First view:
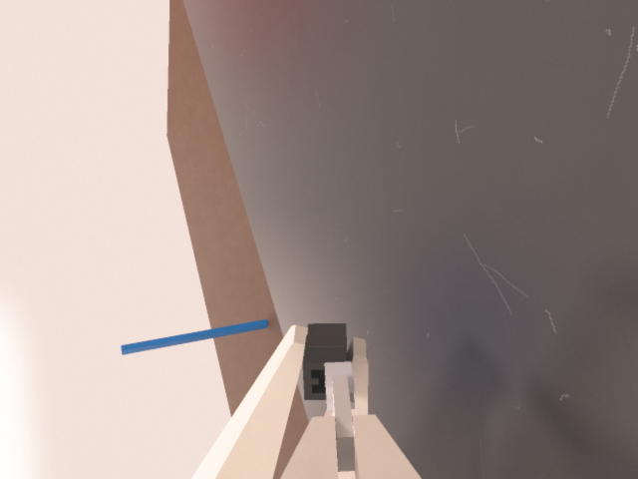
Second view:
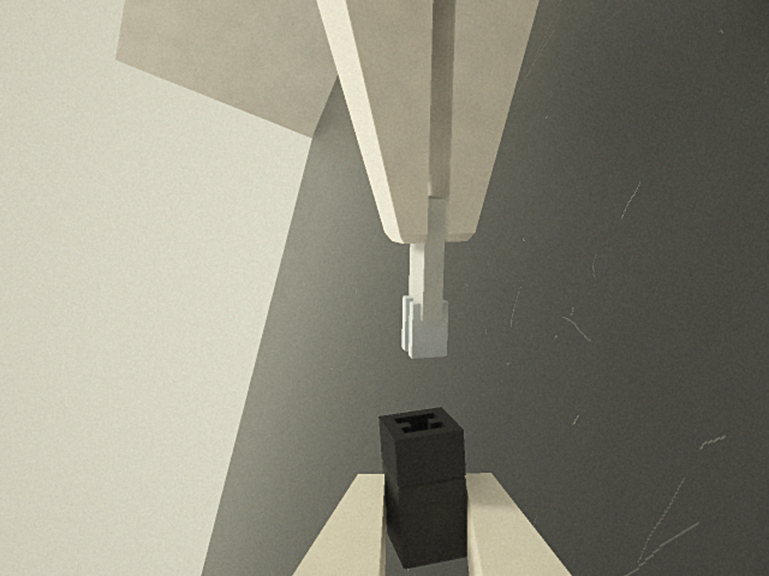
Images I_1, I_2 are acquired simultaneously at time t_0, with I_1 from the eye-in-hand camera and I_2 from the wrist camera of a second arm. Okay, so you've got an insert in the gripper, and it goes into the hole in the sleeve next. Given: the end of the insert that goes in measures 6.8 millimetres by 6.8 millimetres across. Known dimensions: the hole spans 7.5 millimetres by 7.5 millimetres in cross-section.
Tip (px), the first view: (338,372)
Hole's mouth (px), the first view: (324,381)
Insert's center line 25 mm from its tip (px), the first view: (344,440)
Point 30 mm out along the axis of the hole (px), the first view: (320,454)
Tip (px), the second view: (423,352)
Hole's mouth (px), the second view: (419,422)
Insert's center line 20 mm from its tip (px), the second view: (426,247)
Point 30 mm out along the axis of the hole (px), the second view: (408,254)
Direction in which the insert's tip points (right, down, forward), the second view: [-0.01, 0.98, 0.20]
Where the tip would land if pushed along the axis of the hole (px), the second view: (426,403)
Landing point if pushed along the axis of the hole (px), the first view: (338,352)
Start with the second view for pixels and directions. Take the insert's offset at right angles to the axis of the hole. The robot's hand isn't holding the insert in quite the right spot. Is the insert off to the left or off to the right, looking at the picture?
It's off to the right.
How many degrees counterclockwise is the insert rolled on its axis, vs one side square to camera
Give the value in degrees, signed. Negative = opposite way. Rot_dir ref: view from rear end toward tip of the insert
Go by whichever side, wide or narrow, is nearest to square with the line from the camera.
17
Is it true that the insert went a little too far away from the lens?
Yes
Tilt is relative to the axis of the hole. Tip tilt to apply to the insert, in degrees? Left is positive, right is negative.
-5°
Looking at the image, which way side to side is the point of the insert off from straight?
Left
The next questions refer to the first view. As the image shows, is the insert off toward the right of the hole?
Yes
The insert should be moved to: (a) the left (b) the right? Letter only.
a
